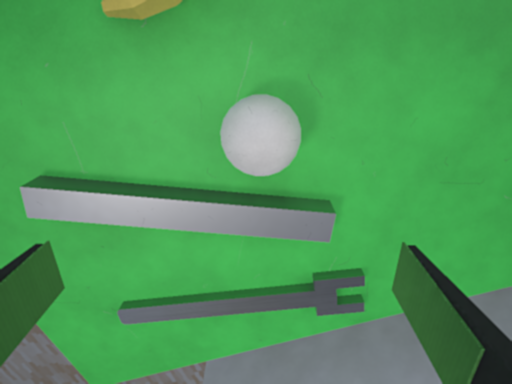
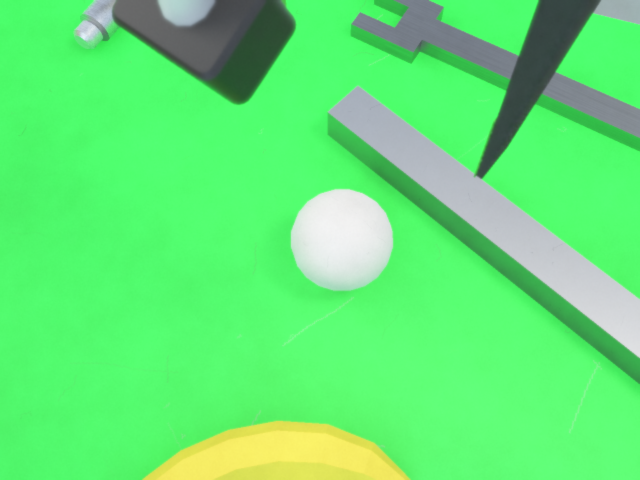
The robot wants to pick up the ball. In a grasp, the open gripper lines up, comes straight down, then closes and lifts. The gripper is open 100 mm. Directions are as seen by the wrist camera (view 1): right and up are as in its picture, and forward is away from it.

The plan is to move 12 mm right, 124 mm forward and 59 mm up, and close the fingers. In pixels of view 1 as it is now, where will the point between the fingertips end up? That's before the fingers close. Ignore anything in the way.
(260, 138)

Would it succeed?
Yes
